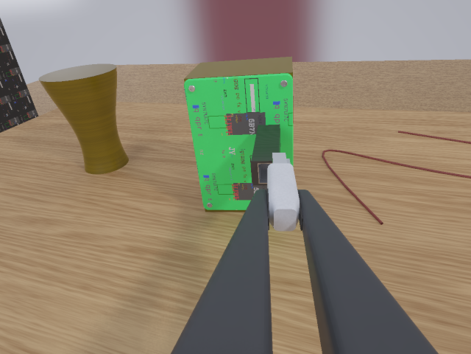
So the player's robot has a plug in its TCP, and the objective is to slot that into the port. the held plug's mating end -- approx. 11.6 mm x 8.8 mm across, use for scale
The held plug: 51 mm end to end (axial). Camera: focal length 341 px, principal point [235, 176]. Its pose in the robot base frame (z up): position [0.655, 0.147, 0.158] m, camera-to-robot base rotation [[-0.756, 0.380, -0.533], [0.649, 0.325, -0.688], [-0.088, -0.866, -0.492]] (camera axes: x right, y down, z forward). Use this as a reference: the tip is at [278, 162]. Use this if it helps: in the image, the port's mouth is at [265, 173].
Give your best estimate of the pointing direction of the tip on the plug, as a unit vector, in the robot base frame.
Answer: [-0.70, -0.72, -0.03]
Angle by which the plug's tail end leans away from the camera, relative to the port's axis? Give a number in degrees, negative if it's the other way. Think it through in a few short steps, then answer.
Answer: If it were straight, the plug would be seen about 28° from end-on
It's seen about 26° from end-on
Its tail end leans 28 - 26 = 2° toward the camera, so its tip points away from the camera
Final answer: -2
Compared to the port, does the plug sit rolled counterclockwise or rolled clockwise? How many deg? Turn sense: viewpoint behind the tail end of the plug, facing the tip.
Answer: Clockwise, 3°
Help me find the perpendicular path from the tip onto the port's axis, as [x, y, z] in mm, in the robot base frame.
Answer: [5.1, -5.6, -8.8]
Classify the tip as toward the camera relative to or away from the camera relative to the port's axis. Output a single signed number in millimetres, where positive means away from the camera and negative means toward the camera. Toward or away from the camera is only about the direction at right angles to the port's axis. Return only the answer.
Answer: -9.6
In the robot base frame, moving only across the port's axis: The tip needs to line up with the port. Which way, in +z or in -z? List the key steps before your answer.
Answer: Move right ≈ -6.6 mm, along [-0.66, 0.74, -0.11]
Move away from the camera ≈ 9.6 mm, along [0.07, -0.08, -0.99]
z: -6.6 × -0.11 + 9.6 × -0.99 = -8.8 mm
Final answer: -z
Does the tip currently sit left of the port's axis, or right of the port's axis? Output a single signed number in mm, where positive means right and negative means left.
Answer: 6.6
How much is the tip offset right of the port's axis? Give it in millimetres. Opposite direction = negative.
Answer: 6.6
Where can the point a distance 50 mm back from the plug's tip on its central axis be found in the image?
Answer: [284, 218]
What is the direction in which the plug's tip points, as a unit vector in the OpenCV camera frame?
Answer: [0.06, -0.47, 0.88]
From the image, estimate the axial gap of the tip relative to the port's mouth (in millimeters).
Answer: 4.5 mm
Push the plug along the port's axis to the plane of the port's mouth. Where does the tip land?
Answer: [278, 158]
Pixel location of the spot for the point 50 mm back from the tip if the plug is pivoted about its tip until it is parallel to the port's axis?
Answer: [275, 221]
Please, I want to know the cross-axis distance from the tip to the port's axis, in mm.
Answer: 11.6 mm
